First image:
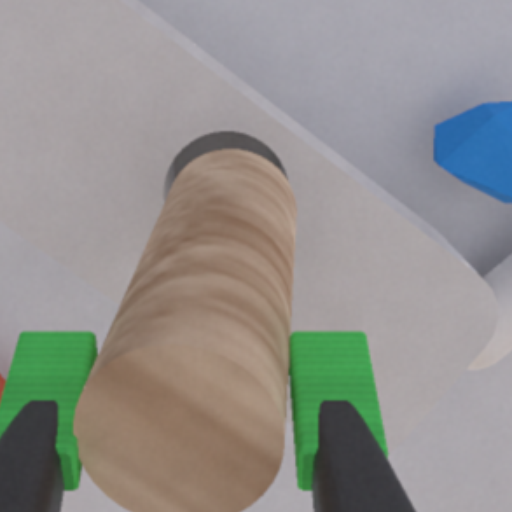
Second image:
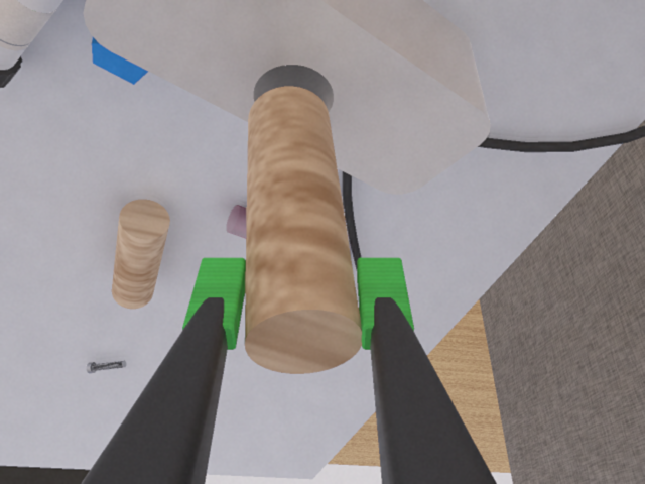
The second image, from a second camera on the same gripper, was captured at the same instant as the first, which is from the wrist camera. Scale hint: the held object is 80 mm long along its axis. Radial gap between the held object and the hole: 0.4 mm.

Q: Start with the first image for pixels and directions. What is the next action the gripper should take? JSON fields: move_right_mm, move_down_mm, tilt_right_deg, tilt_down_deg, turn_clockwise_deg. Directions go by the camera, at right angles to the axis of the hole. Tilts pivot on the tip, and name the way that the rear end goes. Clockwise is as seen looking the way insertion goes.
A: {"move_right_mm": -1.0, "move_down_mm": -1.1, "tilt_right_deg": 5, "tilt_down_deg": -8, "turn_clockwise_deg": 0}
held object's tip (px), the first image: (231, 212)
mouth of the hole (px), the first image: (226, 194)
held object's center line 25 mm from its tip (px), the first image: (220, 261)
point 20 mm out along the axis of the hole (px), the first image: (226, 214)
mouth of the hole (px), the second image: (293, 97)
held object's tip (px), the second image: (289, 122)
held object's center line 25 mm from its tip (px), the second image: (292, 174)
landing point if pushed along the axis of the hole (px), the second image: (290, 94)
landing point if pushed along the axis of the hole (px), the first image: (231, 200)
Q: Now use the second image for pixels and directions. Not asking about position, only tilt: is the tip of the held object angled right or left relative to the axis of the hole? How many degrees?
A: 4° left
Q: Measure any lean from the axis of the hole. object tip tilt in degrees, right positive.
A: -4
